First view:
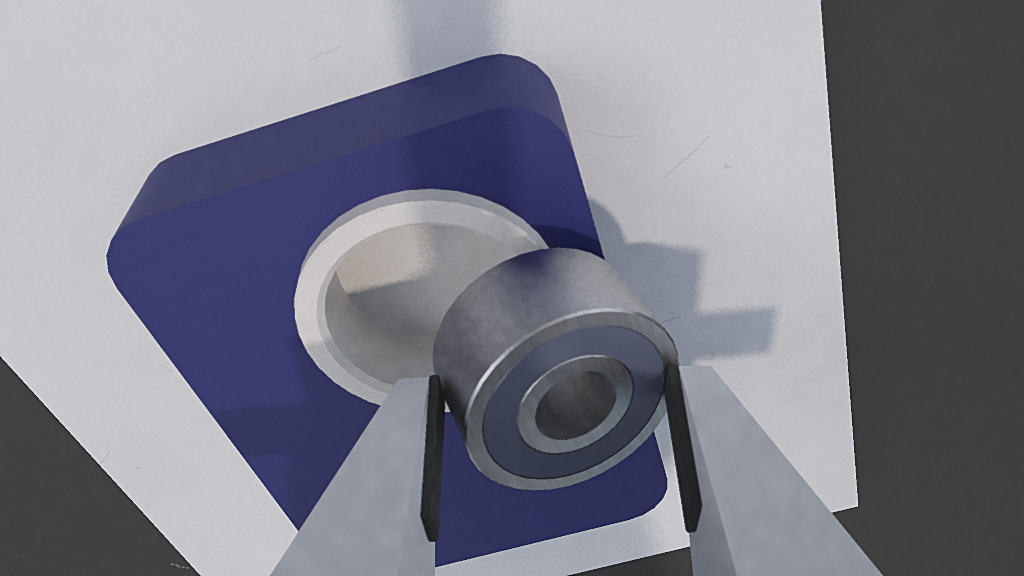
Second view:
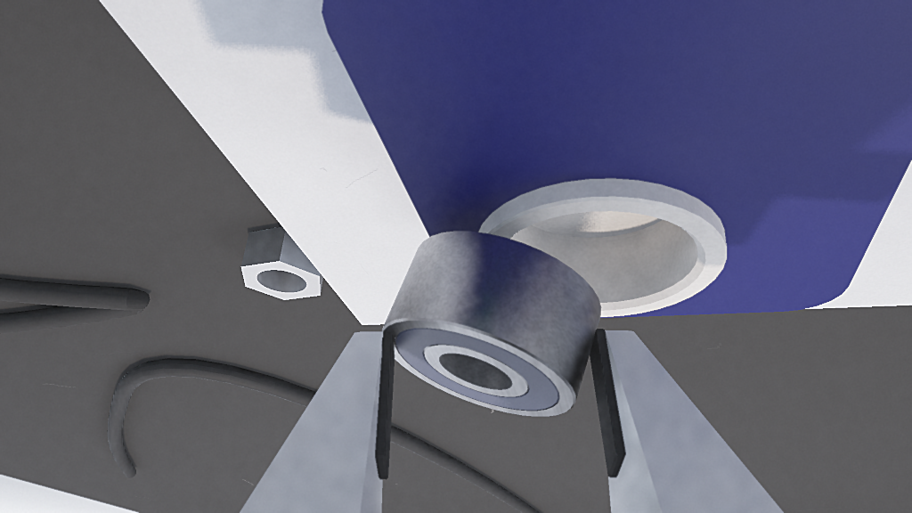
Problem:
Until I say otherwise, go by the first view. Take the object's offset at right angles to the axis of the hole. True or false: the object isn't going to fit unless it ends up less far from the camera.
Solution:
True
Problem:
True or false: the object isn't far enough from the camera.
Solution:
False
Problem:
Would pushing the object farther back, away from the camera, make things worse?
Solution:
Yes
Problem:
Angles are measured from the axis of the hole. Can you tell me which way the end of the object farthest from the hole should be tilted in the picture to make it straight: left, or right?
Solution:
Left
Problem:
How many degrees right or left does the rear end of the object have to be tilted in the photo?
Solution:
16° left.
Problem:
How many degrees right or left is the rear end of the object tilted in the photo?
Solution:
16° right.
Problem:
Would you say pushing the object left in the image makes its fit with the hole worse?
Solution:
No
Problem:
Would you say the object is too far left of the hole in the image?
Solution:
No
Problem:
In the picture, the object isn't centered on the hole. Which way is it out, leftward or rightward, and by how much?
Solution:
Rightward, 15.0 mm
